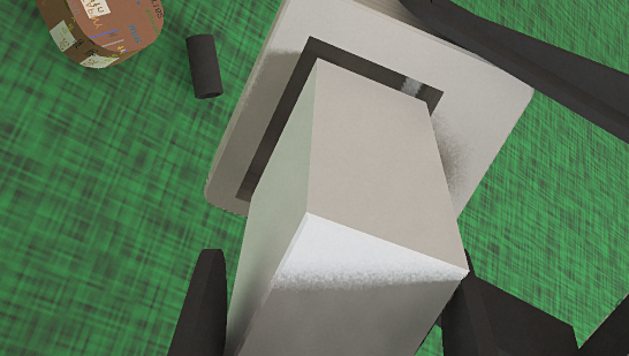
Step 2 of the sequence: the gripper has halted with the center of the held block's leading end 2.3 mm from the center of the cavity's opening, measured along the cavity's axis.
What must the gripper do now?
It's lined up and straight, so push it straight in.
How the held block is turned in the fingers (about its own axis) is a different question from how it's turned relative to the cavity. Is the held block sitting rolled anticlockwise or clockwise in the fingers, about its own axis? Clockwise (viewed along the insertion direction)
clockwise
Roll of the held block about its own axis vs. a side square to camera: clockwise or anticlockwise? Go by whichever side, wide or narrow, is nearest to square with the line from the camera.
clockwise
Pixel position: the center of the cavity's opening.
(336, 146)
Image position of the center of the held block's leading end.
(336, 149)
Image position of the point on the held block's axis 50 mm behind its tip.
(336, 295)
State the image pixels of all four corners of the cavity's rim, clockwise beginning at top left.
(309, 35), (444, 91), (360, 242), (234, 197)
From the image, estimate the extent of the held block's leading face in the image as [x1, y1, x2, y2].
[255, 59, 422, 229]
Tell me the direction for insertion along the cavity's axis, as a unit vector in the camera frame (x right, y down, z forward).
[-0.04, -0.41, 0.91]
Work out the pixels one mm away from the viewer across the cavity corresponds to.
3.6
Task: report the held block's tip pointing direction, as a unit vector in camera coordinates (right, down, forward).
[-0.05, -0.41, 0.91]
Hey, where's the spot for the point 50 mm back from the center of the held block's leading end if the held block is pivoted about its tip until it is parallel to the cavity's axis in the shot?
(335, 296)
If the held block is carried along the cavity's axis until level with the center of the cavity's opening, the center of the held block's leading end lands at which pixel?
(336, 144)
